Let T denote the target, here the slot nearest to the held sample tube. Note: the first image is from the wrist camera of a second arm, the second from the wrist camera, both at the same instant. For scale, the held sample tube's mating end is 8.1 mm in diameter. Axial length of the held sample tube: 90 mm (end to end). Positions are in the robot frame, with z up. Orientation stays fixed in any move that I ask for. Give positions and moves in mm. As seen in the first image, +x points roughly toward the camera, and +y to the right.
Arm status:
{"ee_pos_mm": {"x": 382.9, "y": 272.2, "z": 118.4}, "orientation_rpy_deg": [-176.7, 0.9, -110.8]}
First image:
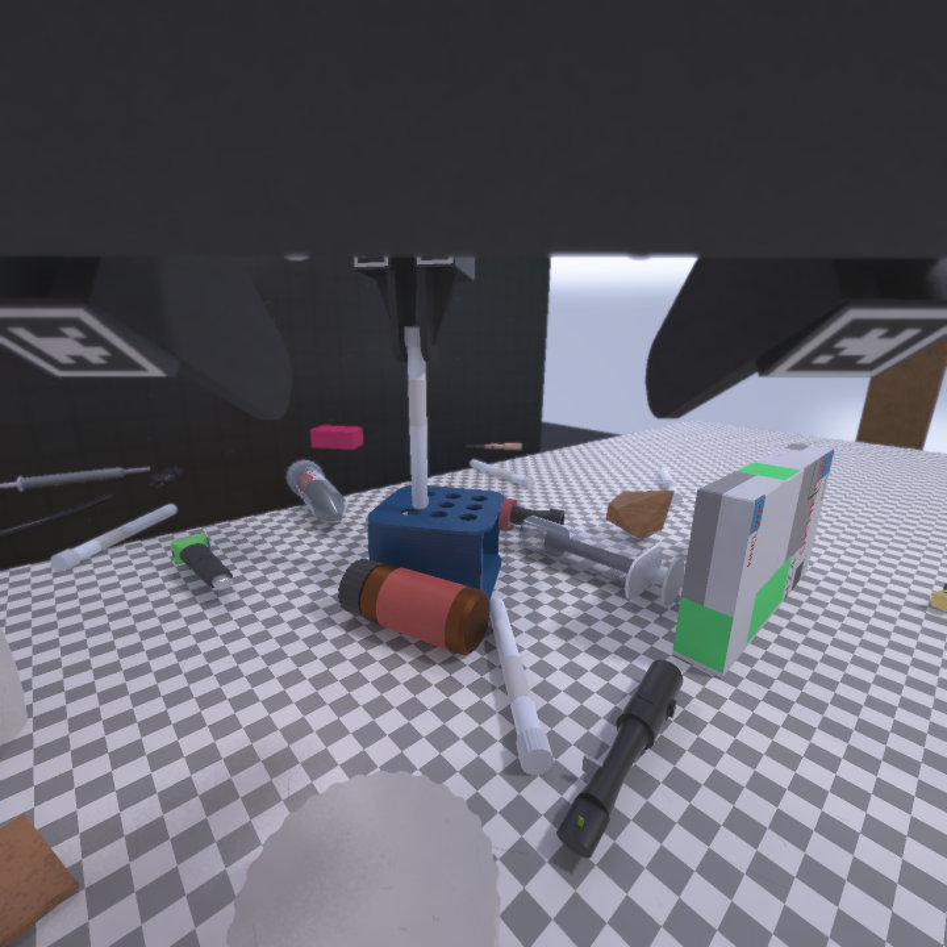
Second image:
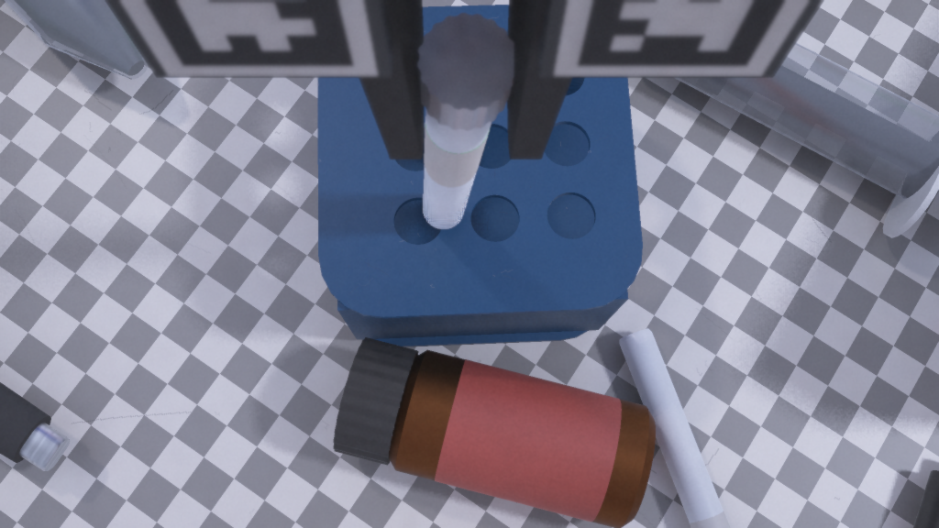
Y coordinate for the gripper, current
272.2
